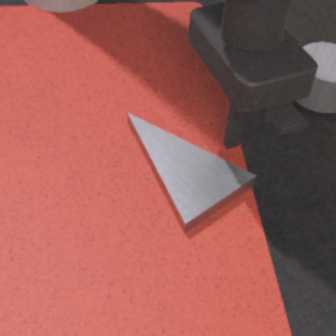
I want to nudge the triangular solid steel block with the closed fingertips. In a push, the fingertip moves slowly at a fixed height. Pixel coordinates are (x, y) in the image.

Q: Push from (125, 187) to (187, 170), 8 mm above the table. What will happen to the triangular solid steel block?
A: It slides along with almost no turn.
